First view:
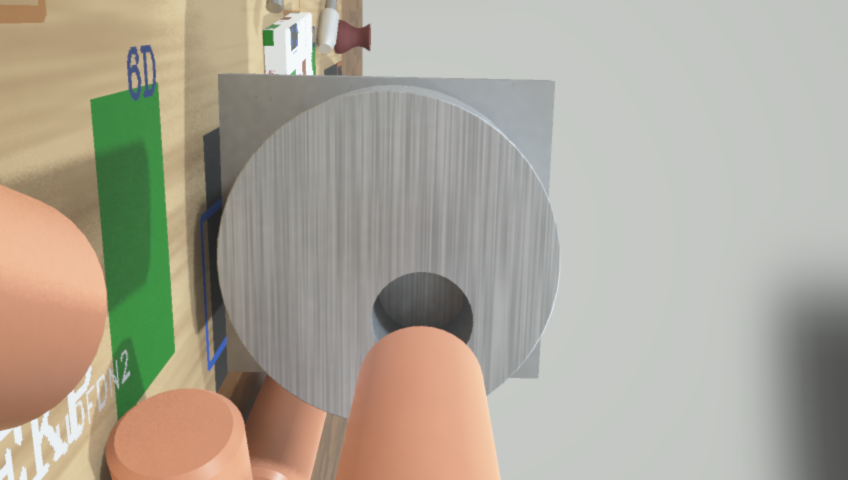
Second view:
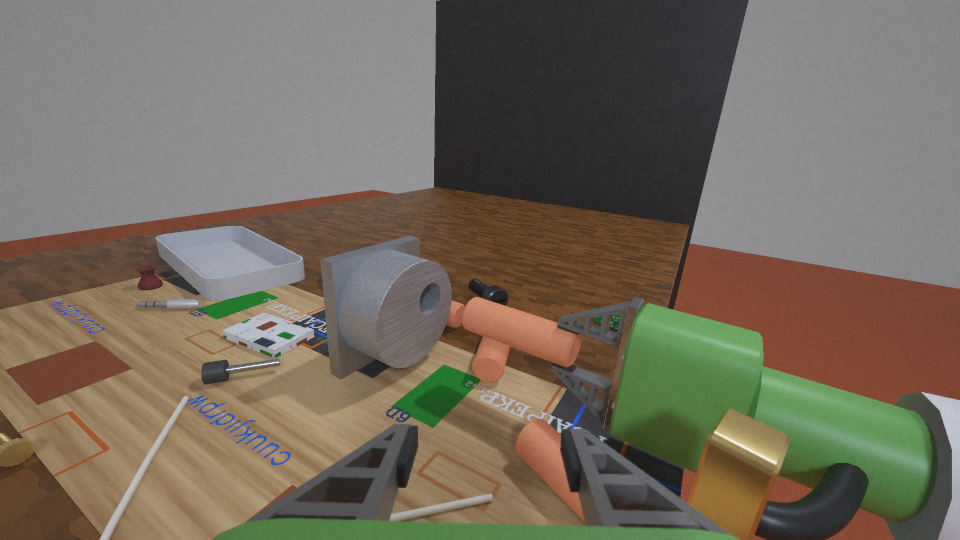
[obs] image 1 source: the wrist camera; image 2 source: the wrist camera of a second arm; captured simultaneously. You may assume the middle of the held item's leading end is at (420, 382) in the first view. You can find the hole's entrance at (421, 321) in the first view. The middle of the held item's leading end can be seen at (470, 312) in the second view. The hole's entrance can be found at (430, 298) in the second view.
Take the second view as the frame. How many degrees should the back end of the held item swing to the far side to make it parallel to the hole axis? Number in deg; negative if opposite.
0.1

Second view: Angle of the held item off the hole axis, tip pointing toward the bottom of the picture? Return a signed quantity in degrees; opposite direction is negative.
-0.1
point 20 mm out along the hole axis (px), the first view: (421, 347)
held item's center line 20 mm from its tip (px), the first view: (419, 422)
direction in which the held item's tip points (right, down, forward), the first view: [0.01, -0.22, 0.98]
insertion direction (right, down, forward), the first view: [0.01, -0.22, 0.98]
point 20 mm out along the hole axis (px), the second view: (449, 305)
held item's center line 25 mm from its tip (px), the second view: (497, 322)
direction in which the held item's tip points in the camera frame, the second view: [-0.84, -0.23, 0.49]
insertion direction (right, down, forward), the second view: [-0.84, -0.23, 0.49]
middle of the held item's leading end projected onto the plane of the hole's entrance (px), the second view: (430, 298)
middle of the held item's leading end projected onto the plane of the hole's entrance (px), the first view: (421, 321)
